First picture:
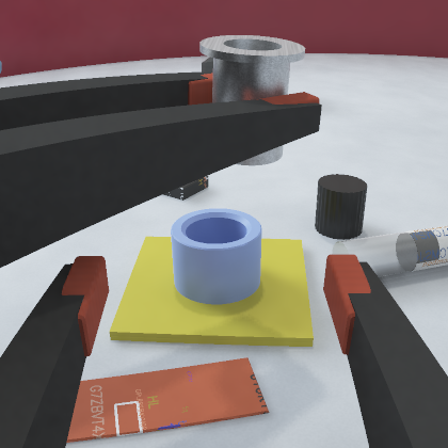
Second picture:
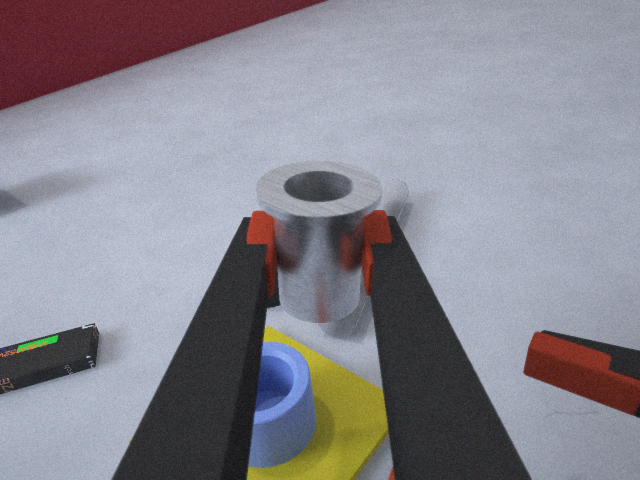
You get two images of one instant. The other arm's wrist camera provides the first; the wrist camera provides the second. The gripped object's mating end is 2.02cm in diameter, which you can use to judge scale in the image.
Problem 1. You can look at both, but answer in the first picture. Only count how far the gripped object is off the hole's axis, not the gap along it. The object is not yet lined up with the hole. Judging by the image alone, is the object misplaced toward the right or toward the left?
Toward the right
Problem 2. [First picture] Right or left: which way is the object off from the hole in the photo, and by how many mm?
Right, 9.6 mm
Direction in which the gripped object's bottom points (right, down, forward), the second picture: [0.01, 0.84, 0.54]
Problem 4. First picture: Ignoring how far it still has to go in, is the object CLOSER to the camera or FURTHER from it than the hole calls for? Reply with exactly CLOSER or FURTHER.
CLOSER
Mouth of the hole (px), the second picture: [258, 378]
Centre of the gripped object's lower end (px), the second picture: [319, 295]
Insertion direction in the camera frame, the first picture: [0.02, 0.84, 0.55]
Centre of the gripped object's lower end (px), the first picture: [246, 151]
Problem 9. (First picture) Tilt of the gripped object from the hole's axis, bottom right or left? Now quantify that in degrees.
Left, 3 degrees
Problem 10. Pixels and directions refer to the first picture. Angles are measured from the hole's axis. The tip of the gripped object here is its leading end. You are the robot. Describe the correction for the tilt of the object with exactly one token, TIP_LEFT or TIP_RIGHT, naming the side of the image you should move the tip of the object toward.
TIP_RIGHT
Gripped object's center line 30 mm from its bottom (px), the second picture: [318, 188]
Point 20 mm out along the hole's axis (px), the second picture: [247, 329]
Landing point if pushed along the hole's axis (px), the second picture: [329, 384]
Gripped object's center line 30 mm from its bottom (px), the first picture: [252, 46]
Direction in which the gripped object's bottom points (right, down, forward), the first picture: [-0.03, 0.80, 0.60]
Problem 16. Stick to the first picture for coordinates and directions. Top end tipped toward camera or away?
toward
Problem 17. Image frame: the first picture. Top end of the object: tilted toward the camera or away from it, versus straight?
Toward
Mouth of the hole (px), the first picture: [216, 227]
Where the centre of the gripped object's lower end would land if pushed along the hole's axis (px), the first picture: [245, 255]
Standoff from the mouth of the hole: 33.8 mm
